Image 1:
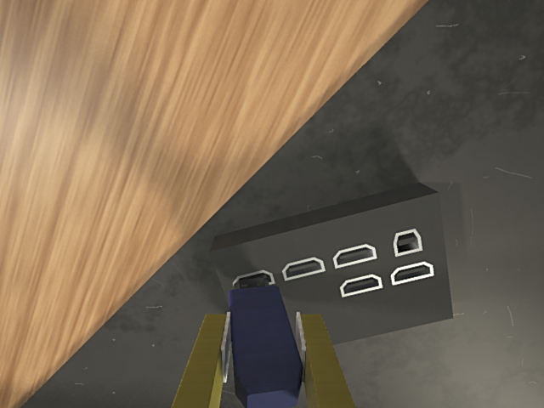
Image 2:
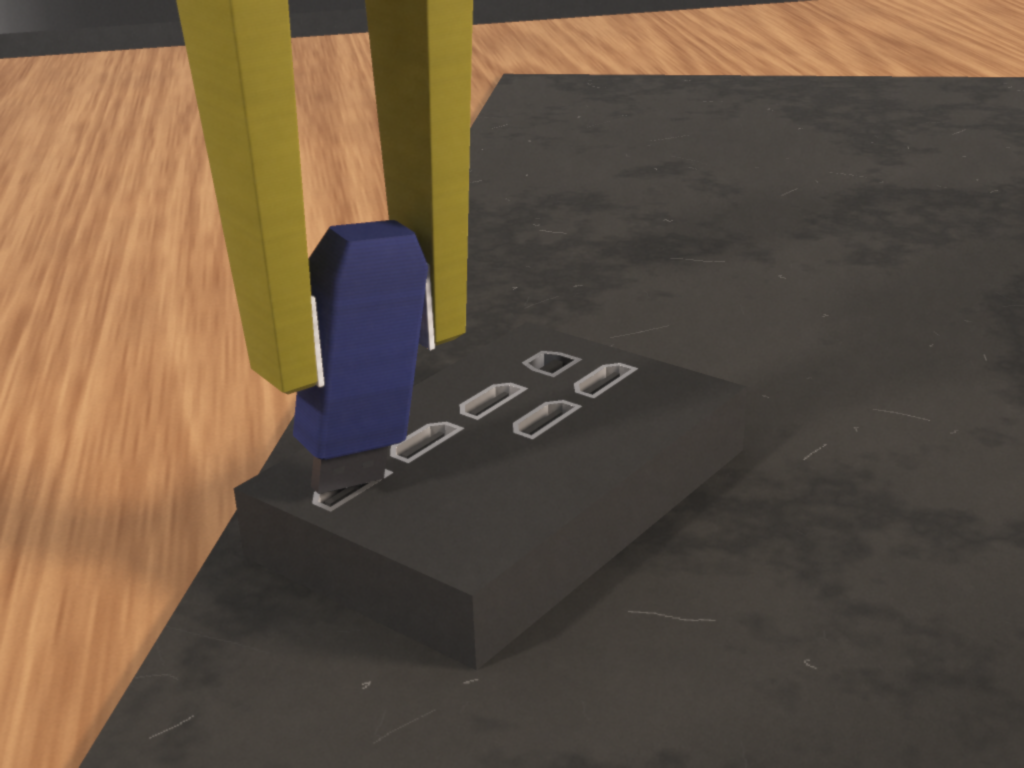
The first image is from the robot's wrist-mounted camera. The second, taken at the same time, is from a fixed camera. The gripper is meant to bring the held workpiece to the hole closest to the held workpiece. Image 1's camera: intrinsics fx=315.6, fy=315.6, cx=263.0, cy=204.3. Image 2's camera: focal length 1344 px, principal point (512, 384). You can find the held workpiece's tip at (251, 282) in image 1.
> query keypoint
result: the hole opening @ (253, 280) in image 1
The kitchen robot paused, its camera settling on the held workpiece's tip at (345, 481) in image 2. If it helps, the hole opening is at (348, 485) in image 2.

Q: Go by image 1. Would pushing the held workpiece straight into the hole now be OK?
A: Not yet. Tilt the held workpiece's back end 9° left and 5° toward the camera, pivoting on its tip. Turn it 16° counterclockwise, as seen from its back end. Shift the held workpiece 0.001 m right. Then slide it straight in.

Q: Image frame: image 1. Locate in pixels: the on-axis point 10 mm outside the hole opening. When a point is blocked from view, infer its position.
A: (252, 294)

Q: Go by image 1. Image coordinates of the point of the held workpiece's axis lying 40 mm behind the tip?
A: (266, 368)

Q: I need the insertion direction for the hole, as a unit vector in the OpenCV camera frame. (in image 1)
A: [0.00, -0.31, 0.95]

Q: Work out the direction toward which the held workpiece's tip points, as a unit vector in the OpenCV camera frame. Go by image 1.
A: [-0.15, -0.40, 0.91]

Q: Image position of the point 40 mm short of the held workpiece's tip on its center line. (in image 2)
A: (366, 282)

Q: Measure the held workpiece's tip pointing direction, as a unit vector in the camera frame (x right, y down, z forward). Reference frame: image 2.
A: [-0.15, 0.89, 0.44]

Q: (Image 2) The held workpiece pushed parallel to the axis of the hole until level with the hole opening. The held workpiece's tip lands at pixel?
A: (345, 487)

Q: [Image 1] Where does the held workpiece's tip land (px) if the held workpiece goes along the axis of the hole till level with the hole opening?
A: (251, 281)

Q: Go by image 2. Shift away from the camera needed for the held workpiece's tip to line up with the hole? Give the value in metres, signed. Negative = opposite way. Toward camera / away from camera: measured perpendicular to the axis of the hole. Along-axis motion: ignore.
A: 0.001

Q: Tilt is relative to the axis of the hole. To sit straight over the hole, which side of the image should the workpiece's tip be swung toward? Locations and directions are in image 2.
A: Right

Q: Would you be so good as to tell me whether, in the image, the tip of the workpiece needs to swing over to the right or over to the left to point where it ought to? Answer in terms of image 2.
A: It needs to swing 10° over to the right.
